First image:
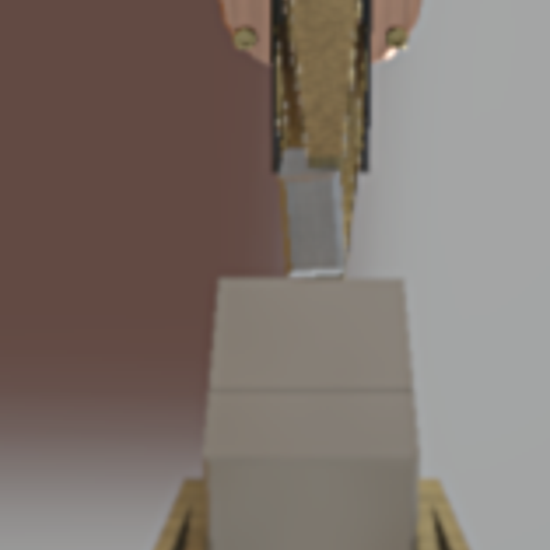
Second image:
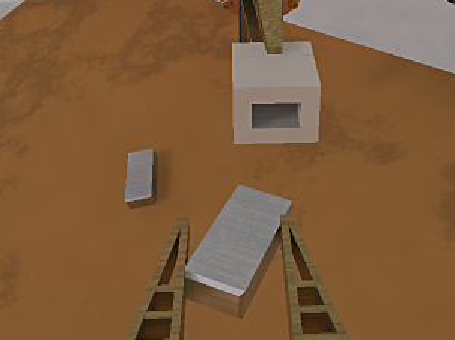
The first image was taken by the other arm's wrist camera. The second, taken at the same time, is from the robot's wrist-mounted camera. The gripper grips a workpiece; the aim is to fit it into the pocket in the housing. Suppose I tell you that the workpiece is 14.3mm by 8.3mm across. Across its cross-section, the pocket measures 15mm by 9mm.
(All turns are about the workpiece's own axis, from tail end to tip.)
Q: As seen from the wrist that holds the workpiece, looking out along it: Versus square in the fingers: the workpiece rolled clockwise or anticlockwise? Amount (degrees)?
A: 4 deg clockwise
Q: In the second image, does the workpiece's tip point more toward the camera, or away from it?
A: away
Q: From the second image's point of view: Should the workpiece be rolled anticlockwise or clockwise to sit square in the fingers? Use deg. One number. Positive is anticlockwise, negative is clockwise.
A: 4
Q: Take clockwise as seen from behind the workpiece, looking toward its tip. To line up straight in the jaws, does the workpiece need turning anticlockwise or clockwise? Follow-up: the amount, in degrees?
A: 4 deg anticlockwise
